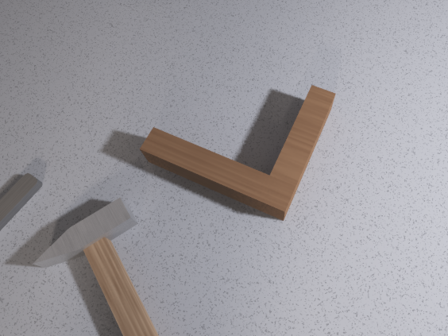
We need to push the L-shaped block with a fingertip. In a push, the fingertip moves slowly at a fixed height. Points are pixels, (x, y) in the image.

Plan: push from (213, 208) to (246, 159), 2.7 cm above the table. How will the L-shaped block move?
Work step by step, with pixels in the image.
In the image, it goes mostly up.
The center of mass is at (253, 159). Projected to the push's height, it's at (253, 154).
The push's line passes through the center of mass.
Pushing up, through the center of mass, slides it with almost no turn.
Answer: It slides along with almost no turn.
